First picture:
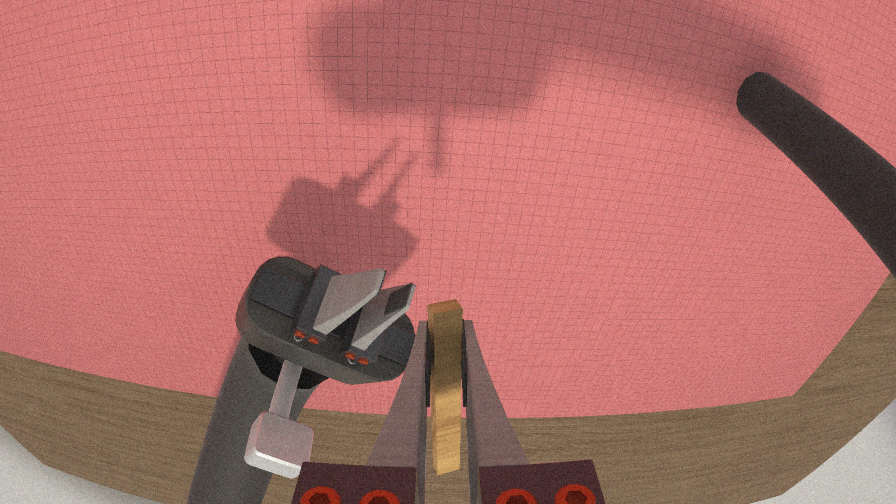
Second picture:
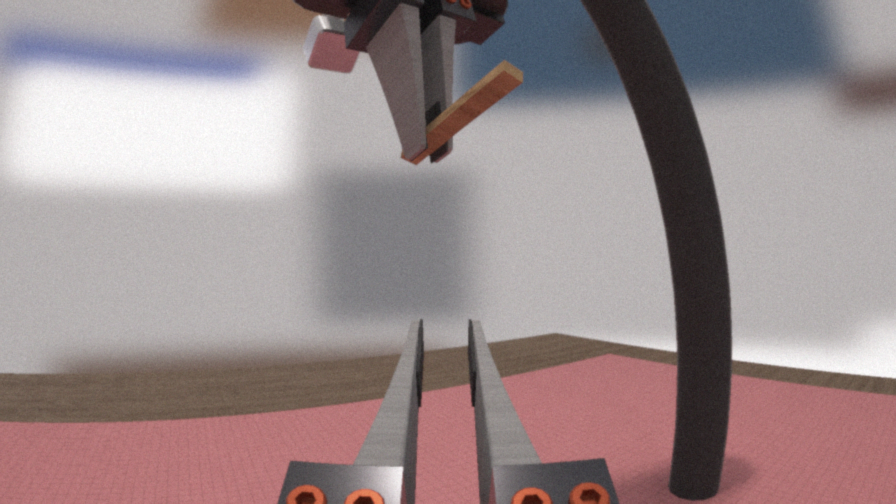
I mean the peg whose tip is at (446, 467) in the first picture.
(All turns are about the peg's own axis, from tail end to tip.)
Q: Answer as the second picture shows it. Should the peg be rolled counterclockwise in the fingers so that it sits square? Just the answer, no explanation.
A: Yes

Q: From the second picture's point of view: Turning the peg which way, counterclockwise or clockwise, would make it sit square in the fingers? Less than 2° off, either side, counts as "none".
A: Counterclockwise
